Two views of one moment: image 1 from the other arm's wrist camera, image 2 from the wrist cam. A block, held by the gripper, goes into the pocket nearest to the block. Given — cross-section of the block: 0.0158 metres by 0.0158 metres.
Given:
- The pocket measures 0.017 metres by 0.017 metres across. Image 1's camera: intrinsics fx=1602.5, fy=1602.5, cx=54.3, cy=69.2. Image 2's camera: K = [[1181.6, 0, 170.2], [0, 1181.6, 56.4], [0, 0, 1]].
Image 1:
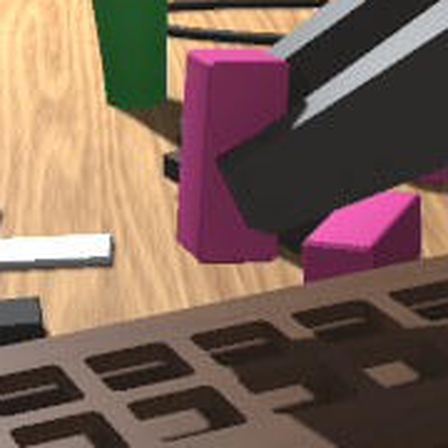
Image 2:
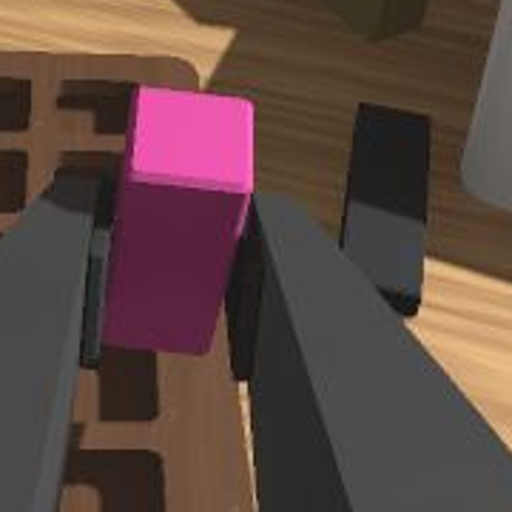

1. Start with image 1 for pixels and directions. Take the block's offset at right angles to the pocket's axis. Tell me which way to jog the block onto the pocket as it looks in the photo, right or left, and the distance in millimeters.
Right, 2.9 millimeters
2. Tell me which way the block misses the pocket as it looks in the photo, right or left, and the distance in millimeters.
Left, 2.9 millimeters
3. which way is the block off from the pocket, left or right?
left
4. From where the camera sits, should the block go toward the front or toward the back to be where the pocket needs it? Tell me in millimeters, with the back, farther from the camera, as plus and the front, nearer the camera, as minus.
-6.5 mm
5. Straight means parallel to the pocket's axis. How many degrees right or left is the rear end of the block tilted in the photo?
6° right.
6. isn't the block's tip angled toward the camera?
yes
